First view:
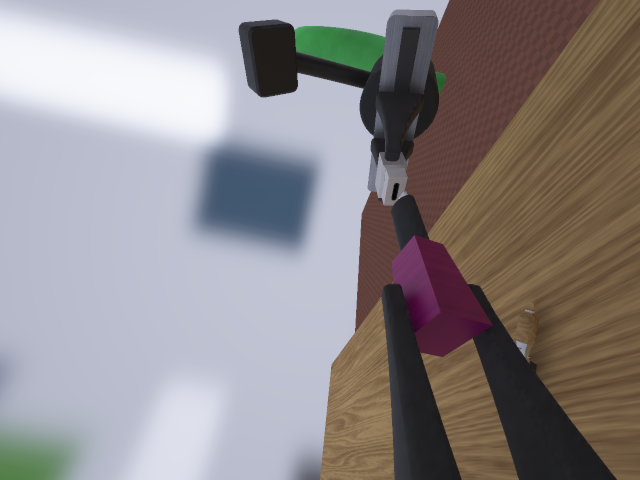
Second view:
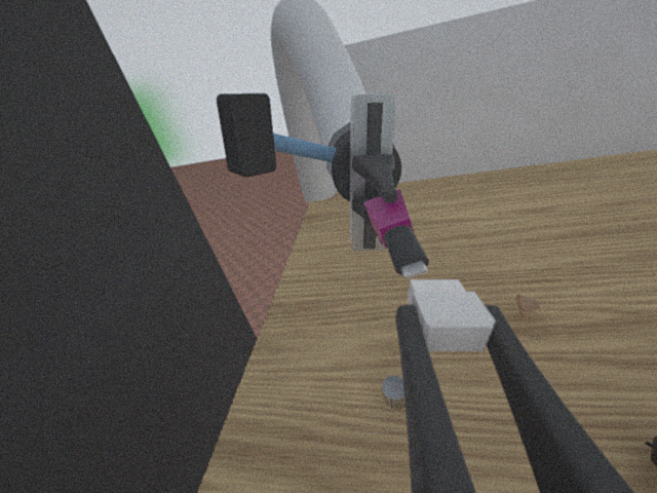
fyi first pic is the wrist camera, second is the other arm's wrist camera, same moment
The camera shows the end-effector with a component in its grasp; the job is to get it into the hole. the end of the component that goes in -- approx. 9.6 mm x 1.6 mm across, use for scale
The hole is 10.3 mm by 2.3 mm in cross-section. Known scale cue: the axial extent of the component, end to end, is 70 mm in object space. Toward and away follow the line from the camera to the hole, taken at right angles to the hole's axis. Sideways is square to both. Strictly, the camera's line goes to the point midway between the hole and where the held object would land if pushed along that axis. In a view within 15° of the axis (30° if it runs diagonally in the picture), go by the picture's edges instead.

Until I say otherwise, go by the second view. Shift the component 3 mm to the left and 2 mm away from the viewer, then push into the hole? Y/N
No. That move goes the wrong way. Turn the component 22° anticlockwise, as seen from its back end. Shift the component 3 mm to the right and 2 mm away from the viewer. Then push it straight in.
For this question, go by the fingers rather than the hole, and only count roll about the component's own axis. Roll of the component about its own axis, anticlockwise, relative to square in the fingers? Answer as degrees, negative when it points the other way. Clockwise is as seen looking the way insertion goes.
-20
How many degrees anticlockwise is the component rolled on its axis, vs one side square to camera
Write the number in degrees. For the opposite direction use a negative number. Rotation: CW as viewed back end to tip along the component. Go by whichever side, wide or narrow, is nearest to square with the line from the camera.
6
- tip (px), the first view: [400, 198]
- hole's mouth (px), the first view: [395, 191]
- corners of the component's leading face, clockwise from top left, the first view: [403, 190], [406, 191], [396, 205], [393, 205]
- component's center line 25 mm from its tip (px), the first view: [410, 234]
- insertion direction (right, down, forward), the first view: [0.01, -0.69, 0.72]
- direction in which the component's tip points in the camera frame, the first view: [0.02, -0.69, 0.72]
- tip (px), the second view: [416, 274]
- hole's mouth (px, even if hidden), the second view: [432, 290]
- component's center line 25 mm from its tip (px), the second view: [402, 244]
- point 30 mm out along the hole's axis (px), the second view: [411, 250]
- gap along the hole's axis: 10 mm
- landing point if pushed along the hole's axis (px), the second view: [423, 290]
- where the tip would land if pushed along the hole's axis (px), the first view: [396, 186]
